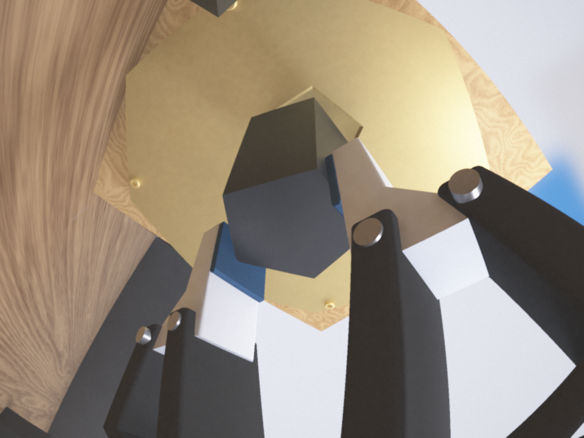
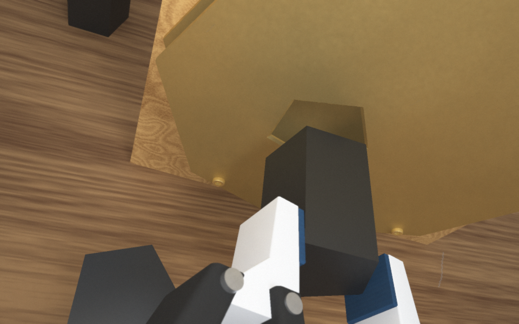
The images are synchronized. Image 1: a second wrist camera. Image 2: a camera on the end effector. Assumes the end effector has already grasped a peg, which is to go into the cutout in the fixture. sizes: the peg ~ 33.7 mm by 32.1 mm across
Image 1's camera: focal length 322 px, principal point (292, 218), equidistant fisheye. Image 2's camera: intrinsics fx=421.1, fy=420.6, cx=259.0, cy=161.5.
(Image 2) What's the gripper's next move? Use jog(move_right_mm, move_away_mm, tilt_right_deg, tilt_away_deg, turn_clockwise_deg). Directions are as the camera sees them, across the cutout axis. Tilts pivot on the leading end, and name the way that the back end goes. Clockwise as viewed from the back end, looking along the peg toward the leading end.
jog(0.4, -3.7, -2, 7, -16)
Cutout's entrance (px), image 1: (310, 137)
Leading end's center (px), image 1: (297, 145)
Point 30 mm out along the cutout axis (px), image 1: (299, 180)
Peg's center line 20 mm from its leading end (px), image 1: (294, 178)
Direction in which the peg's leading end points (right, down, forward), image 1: [0.04, -0.66, 0.75]
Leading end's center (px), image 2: (317, 161)
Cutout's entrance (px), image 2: (319, 133)
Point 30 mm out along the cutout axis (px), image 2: (316, 209)
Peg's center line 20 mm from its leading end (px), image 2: (317, 210)
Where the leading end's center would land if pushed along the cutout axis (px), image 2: (318, 139)
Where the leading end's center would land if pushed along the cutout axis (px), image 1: (300, 134)
